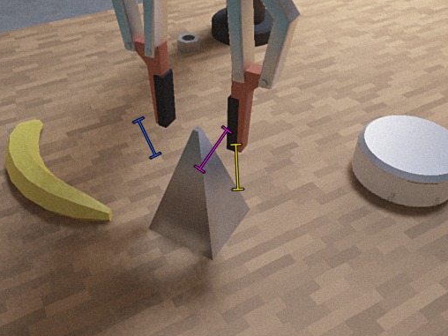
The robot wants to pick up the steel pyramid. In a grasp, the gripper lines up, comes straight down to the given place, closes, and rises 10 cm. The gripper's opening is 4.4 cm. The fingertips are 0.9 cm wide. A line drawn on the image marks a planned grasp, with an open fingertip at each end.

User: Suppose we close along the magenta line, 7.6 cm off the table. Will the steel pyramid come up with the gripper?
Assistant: No
